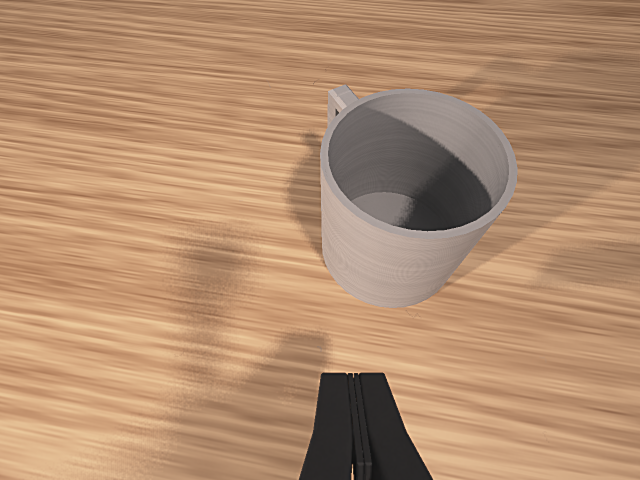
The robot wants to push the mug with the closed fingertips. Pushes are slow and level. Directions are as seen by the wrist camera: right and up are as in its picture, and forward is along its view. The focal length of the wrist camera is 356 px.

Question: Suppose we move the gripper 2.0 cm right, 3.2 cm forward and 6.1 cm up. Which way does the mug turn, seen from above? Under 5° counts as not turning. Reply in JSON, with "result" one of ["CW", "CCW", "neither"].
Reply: {"result": "neither"}

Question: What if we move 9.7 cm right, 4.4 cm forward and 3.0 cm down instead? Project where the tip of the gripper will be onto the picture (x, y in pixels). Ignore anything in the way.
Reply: [541, 412]

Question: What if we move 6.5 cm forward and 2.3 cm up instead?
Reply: [341, 296]
